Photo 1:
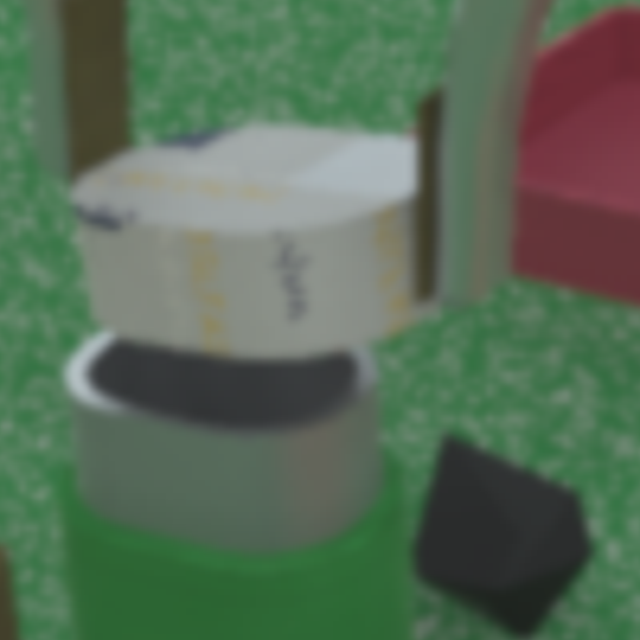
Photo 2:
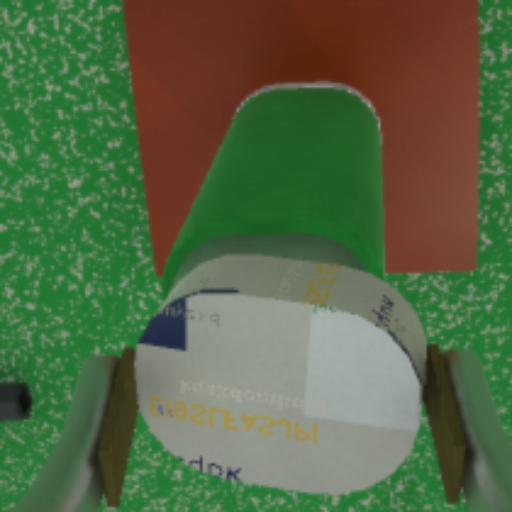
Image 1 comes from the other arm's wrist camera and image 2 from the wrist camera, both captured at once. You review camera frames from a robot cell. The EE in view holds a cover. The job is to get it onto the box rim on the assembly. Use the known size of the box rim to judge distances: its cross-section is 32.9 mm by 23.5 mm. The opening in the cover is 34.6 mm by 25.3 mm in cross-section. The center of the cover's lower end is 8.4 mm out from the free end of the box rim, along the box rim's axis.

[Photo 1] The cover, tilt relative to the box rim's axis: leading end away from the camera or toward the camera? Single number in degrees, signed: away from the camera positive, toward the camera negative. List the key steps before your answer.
If it were straight, the cover would be seen about 63° from end-on
It's seen about 69° from end-on
Its rear end leans 69 - 63 = 6° away from the camera, so its leading end points toward the camera
Answer: -6
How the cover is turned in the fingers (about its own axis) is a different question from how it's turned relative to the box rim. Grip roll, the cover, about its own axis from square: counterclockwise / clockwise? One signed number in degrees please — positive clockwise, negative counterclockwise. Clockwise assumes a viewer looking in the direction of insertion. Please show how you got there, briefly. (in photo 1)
Across its leading end, its midline runs from x=130, y=275 to x=430, y=316
Square in the fingers, that would run from x=122, y=279 to x=436, y=311
So it's rolled about 4° clockwise
Answer: 4
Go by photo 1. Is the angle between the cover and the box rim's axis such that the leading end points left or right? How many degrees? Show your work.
Leading end at x=274, y=295
10 mm back along its center line: x=260, y=204
If it were straight, that would be at x=267, y=207
The difference has a component of 6.6 px left
At about 9.93 px/mm, that's 6.6 / 9.93 = 0.7 mm
Its rear end leans asin(0.7 / 10) = 4° that way, so its leading end points right
Answer: 4° right
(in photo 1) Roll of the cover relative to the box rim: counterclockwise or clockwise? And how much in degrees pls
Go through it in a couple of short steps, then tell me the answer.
Across its leading end, its midline runs from x=130, y=275 to x=430, y=316
Matched to the box rim, that would run from x=117, y=282 to x=440, y=308
So it's rolled about 6° clockwise
Answer: 6° clockwise
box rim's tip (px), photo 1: x=221, y=369
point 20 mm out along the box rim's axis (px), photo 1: x=207, y=194
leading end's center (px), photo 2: x=292, y=352
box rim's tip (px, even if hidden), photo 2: x=263, y=339
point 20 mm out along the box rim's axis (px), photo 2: x=247, y=414
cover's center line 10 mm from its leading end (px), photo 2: x=278, y=387
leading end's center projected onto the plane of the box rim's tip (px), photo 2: x=296, y=323
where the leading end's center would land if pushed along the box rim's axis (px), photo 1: x=279, y=366
